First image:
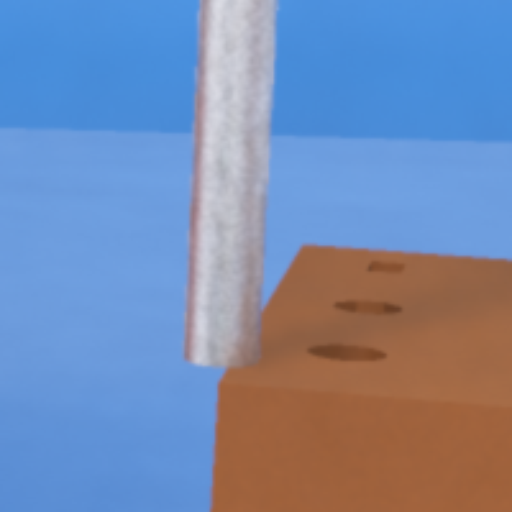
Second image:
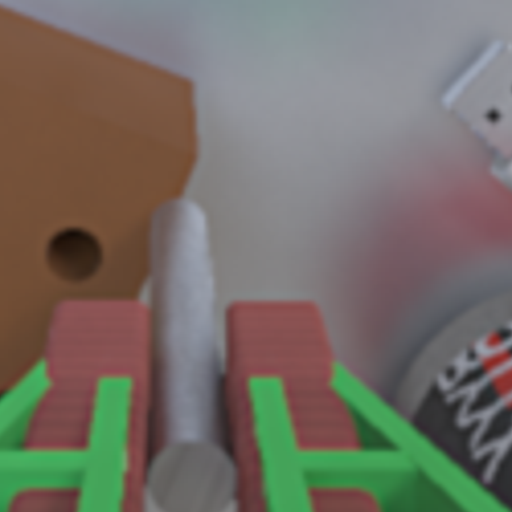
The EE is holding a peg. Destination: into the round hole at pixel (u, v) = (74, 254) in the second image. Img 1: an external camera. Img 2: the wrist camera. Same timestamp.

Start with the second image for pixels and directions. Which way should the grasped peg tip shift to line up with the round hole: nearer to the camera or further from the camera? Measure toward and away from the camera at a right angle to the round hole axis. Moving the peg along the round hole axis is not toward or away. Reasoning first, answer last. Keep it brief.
The second image: tip at (178, 225), round hole at (74, 254)
The first image: tip at (220, 359), round hole at (347, 352)
Let g be the gap along the axis, d the offset away from the second image's camera, and s the offset to the right in the second image
s ≈ 11.3 mm
In the second image it looks -5.5 mm out along the axis: 0.36 g + 0.93 d - 0.1 s = -5.5
In the first image it looks -1.2 mm out along the axis: 0.98 g + 0.19 d - 0.04 s = -1.2
Solving: g = 0.2 mm, d = -4.8 mm
So: Further

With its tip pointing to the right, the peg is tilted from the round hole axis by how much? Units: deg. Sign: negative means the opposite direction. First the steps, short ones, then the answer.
Tip at (178, 225)
50 mm back along its center line: (190, 447)
If it were straight, that would be at (181, 452)
The difference has a component of 8.5 px to the right
At about 13.7 px/mm, that's 8.5 / 13.7 = 0.6 mm
Its back end leans asin(0.6 / 50) = 1° that way, so its tip points to the left
So: -1
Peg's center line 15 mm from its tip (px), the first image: (229, 177)
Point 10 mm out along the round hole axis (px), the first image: (355, 234)
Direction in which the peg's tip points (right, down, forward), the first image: [-0.02, 0.98, 0.21]
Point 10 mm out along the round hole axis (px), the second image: (66, 288)
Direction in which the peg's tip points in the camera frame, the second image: [-0.01, -0.14, 0.99]
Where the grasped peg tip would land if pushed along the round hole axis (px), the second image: (178, 224)
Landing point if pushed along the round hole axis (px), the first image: (220, 361)
